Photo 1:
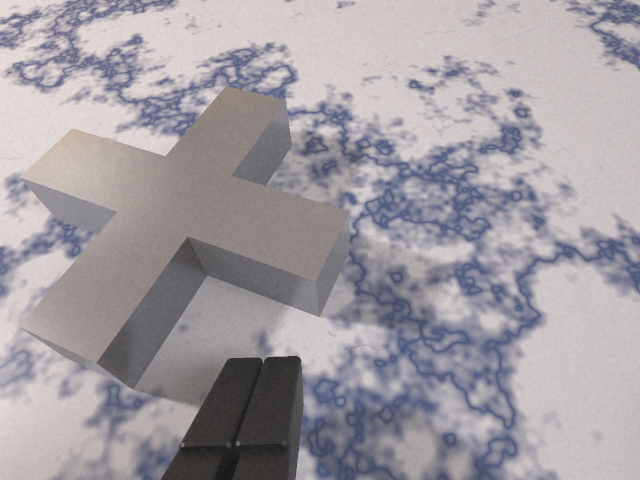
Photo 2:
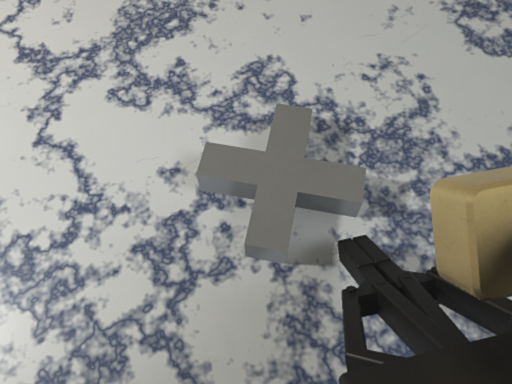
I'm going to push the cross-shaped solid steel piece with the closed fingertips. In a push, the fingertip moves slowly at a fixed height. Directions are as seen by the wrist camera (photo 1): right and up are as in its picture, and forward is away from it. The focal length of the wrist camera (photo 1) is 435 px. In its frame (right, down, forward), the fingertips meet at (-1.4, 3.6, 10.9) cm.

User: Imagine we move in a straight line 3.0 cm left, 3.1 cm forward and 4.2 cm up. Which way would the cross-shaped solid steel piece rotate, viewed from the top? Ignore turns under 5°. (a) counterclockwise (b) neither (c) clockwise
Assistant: b
